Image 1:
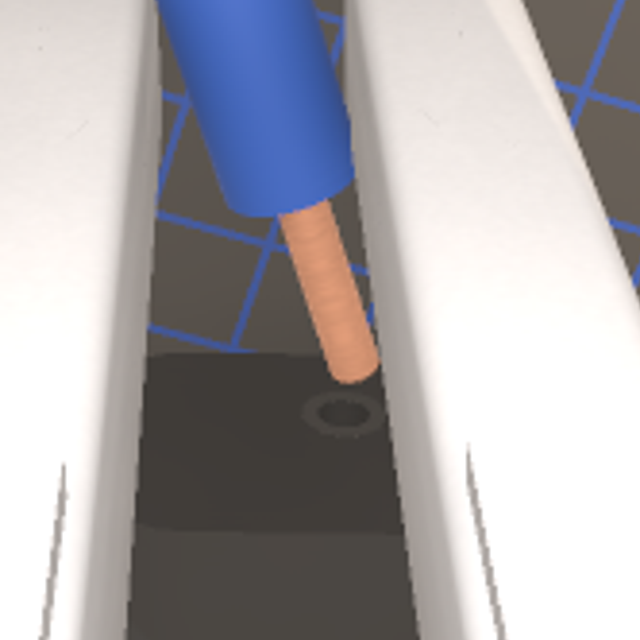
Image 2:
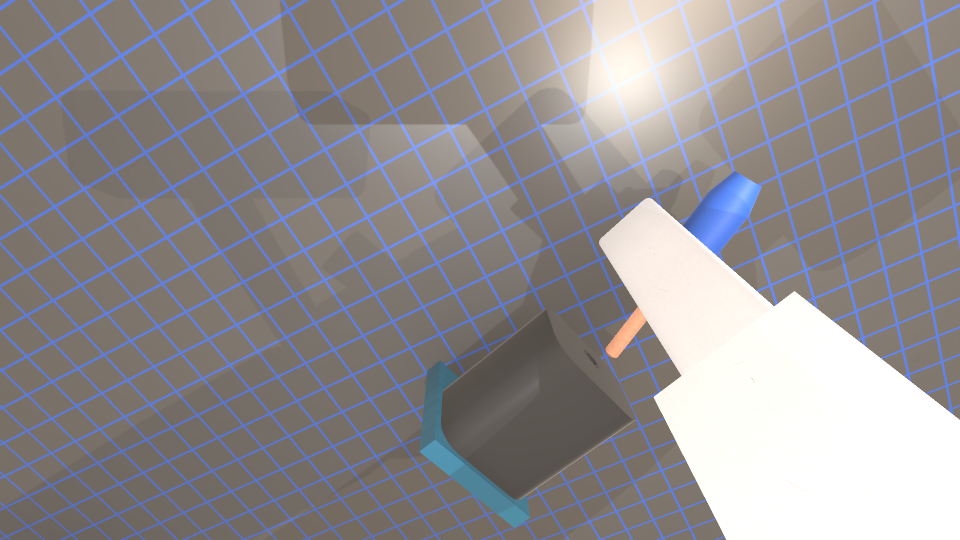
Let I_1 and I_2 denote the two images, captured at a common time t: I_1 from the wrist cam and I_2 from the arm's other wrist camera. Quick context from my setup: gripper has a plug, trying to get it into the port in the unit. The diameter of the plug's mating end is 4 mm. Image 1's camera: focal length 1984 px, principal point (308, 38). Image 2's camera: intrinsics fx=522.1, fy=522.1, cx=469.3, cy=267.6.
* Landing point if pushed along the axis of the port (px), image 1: (353, 430)
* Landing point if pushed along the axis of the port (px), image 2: (595, 365)
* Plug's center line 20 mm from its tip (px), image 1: (285, 154)
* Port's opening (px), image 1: (343, 413)
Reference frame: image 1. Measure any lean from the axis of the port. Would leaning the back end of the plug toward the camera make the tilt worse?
Yes
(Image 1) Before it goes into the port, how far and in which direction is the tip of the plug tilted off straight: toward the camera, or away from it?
5° away from the camera
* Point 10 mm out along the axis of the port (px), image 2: (620, 338)
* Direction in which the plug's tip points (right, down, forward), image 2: [-0.47, 0.80, 0.38]
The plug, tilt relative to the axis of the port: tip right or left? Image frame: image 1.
Right
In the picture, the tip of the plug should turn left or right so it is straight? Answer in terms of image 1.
left
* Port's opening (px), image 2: (591, 359)
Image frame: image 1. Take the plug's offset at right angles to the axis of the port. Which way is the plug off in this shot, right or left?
It's off to the right.
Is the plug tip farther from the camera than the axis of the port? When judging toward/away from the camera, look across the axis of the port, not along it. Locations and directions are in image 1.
No
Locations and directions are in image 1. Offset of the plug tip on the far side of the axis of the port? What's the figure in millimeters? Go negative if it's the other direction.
-2.4
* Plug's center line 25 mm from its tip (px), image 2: (665, 283)
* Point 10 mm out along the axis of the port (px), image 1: (349, 303)
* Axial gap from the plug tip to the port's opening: 5.2 mm
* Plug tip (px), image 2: (610, 354)
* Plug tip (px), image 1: (357, 372)
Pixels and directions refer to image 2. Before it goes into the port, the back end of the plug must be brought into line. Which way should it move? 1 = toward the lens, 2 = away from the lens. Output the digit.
2
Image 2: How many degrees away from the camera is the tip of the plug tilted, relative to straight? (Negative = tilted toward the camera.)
13°
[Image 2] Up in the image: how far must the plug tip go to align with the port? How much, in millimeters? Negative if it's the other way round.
2.0
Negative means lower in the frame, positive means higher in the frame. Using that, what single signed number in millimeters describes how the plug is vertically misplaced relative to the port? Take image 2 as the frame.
-2.0 mm
